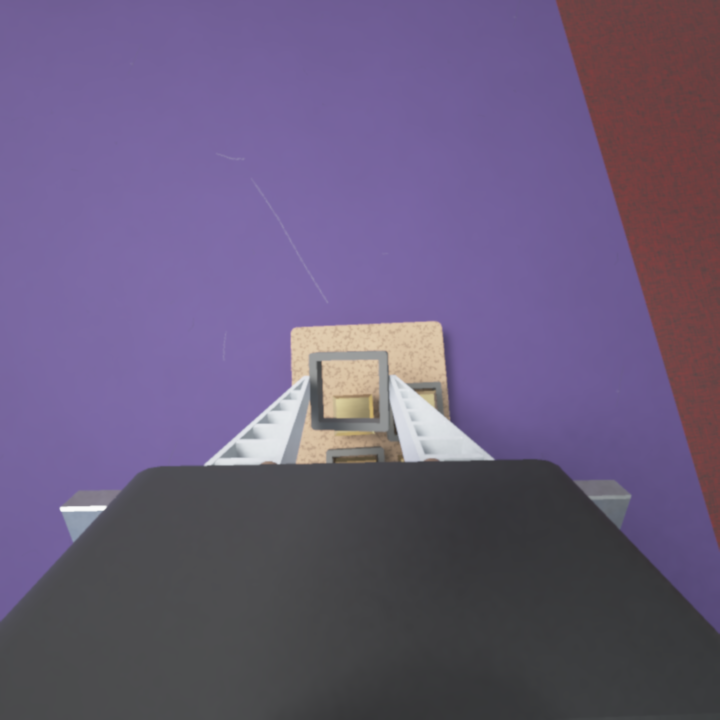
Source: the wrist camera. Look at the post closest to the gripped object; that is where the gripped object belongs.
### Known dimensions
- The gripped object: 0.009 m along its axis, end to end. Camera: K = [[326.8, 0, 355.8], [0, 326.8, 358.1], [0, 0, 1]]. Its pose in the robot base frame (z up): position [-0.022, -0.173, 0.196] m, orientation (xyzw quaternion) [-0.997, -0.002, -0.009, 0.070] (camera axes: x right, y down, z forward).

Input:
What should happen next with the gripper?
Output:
Tilt the gripped object's tail end 11° right and 12° up in the image, pivoting on its leading end. Shift the gripped object 13.3 mm down in the image. Then slide it straight on.
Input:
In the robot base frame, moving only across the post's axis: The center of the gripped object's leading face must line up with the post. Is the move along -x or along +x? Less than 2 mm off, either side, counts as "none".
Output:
none
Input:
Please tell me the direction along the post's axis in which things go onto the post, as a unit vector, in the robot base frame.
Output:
[0.00, 0.00, -1.00]
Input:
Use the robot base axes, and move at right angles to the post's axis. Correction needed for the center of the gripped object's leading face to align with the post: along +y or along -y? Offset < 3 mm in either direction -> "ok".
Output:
-y
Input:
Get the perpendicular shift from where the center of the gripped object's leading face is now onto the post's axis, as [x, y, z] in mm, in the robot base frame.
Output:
[1.2, -13.3, 0.0]
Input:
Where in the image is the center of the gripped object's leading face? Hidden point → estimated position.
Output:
[351, 388]
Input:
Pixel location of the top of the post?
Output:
[353, 414]
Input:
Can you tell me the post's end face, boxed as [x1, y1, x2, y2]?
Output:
[335, 397, 370, 432]
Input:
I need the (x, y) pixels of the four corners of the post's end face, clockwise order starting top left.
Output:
[335, 398], [369, 397], [370, 430], [337, 432]
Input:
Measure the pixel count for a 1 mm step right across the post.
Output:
1.7
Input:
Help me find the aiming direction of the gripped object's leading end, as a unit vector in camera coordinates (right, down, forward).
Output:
[0.18, -0.06, 0.98]
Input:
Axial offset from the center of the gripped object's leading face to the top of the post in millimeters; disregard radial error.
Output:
Unclear from nearly end-on: roughly 23 to 43 mm. A look from the side would settle it.
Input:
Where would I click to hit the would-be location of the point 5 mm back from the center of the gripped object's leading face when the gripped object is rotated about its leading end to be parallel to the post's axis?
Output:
[351, 388]
